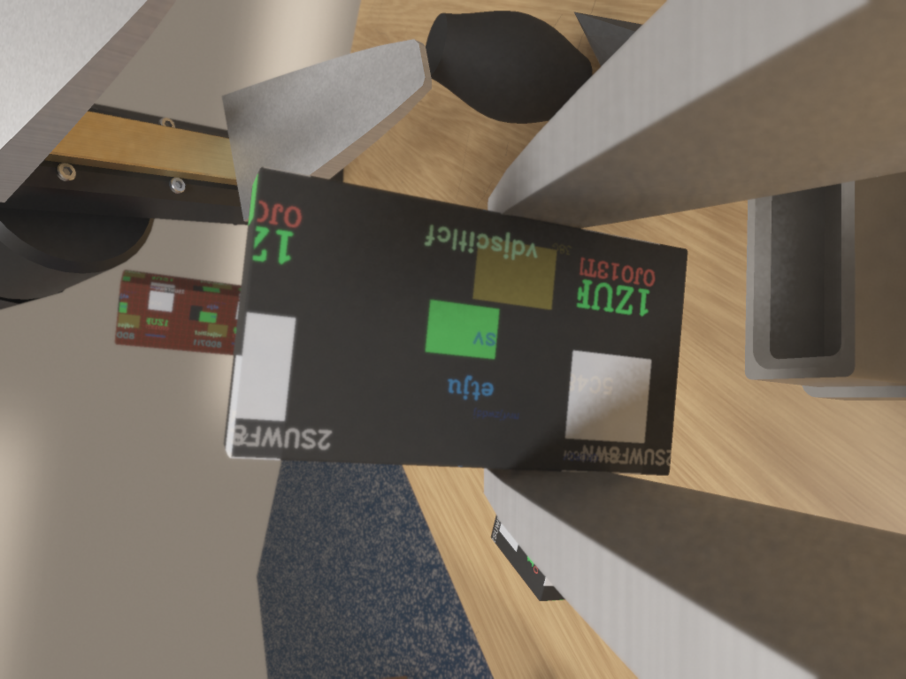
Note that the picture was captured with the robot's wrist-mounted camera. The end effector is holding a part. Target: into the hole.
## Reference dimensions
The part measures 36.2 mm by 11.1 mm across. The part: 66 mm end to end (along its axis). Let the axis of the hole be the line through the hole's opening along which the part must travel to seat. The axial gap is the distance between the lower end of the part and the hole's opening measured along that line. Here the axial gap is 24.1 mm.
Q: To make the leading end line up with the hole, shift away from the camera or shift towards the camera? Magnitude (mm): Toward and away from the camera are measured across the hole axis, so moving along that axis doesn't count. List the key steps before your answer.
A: Leading end at [657, 360], hole at [796, 245]
Gap along the axis ≈ 24.1 mm
Pushed straight in, it lands at [762, 373]
Its miss has a component of 3.4 px away from the camera
Scale that way ≈ 4.68 px/mm
Offset = 3.4 / 4.68 = 0.7 mm
=> towards, 0.7 mm
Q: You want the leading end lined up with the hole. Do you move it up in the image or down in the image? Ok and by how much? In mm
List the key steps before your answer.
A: Leading end at [657, 360], hole at [796, 245]
Gap along the axis ≈ 24.1 mm
Pushed straight in, it lands at [762, 373]
Its miss has a component of 132.1 px down in the image
Scale that way ≈ 5.69 px/mm
Offset = 132.1 / 5.69 = 23.2 mm
=> up, 23.2 mm
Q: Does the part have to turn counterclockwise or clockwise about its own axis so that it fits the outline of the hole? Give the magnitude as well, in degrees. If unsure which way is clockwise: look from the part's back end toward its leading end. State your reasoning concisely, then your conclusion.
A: Across its leading end, its midline runs from [648, 470] to [666, 252]
Matched to the hole, that would run from [653, 471] to [661, 254]
So it's rolled about 4° clockwise
=> counterclockwise, 4 degrees
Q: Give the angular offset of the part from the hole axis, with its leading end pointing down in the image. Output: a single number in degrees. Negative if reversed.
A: 0
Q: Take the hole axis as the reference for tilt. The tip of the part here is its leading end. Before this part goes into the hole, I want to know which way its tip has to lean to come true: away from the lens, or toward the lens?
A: Away from the lens
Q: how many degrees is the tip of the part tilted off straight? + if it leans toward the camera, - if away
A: +2°
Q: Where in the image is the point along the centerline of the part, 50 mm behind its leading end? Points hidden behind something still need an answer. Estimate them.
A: [363, 326]
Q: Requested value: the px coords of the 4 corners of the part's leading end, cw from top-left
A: [645, 256], [689, 248], [670, 476], [627, 464]
